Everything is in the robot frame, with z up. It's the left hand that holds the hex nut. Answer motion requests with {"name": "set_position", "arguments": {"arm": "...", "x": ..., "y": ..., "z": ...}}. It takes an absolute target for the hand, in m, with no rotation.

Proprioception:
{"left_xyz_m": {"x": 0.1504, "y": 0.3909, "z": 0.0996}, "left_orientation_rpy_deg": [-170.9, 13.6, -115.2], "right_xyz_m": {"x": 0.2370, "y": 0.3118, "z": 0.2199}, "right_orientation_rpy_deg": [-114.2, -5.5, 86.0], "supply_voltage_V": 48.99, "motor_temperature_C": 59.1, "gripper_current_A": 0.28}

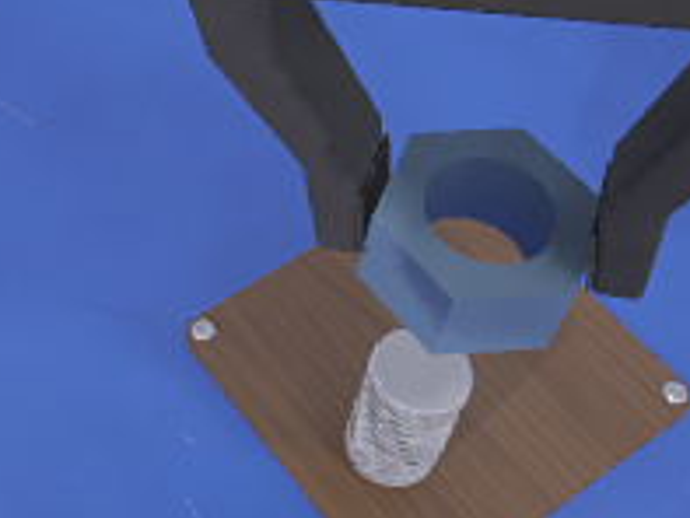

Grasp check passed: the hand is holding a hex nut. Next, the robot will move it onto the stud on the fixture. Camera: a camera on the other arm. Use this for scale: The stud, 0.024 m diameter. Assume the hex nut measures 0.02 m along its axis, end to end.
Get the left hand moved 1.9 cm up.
{"name": "set_position", "arguments": {"arm": "left", "x": 0.1504, "y": 0.3909, "z": 0.1186}}
